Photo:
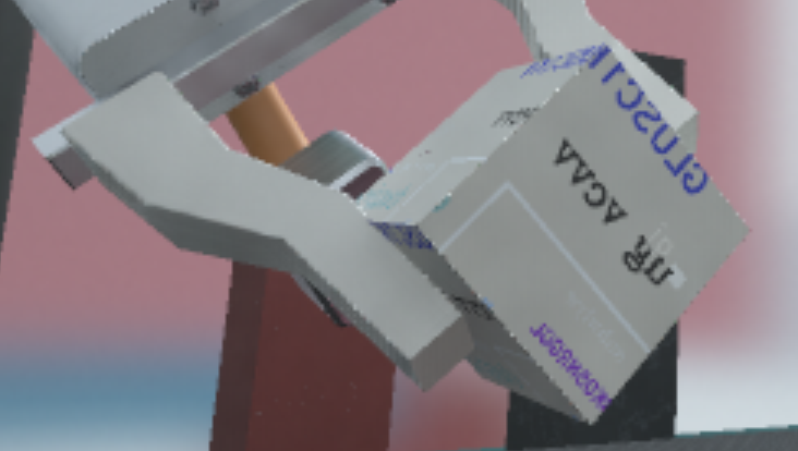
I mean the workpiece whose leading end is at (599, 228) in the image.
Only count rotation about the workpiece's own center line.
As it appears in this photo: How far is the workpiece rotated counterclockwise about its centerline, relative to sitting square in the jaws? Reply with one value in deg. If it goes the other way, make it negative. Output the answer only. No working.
5
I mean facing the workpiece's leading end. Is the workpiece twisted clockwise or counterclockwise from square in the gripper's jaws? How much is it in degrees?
counterclockwise, 5°
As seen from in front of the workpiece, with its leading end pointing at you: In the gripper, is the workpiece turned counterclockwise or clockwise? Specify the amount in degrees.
counterclockwise, 5°
